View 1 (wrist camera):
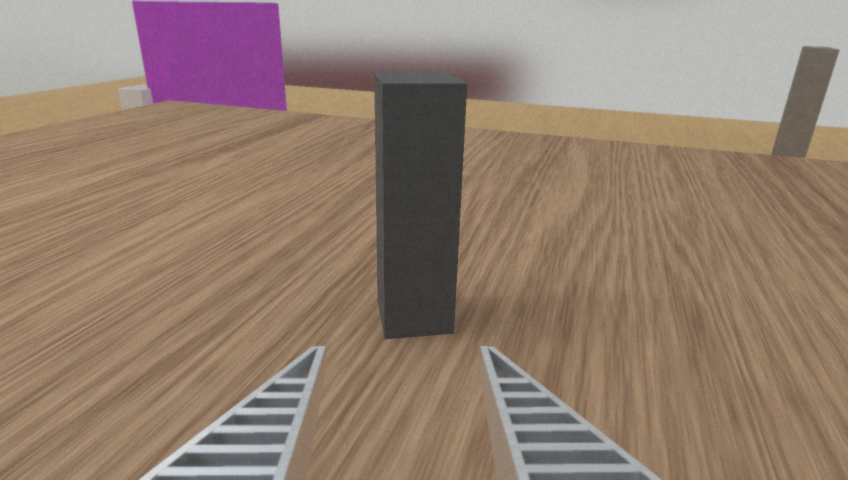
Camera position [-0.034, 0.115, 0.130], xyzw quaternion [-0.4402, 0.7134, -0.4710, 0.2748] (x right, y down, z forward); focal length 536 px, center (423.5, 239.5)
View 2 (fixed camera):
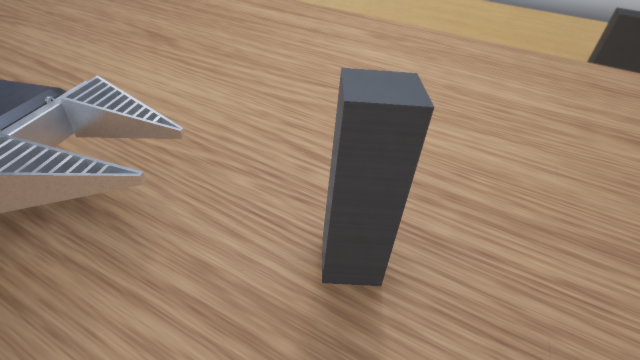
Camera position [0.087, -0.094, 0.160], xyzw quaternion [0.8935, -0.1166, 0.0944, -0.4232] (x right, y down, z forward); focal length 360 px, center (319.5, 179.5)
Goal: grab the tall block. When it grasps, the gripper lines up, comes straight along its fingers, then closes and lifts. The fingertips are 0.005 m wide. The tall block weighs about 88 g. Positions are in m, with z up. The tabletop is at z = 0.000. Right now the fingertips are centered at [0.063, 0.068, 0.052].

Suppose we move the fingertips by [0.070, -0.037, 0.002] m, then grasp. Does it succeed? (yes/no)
no

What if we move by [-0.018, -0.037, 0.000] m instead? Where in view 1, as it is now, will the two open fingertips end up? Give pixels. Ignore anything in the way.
[494, 354] and [644, 354]

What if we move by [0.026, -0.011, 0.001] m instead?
[336, 294] and [464, 294]

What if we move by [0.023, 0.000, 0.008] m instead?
[297, 285] and [435, 285]

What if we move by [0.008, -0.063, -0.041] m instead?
[507, 395] and [617, 395]

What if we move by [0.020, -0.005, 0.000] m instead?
[321, 310] and [456, 311]

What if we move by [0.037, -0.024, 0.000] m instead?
[364, 271] and [480, 272]

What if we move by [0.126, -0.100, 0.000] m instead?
[437, 169] and [509, 170]
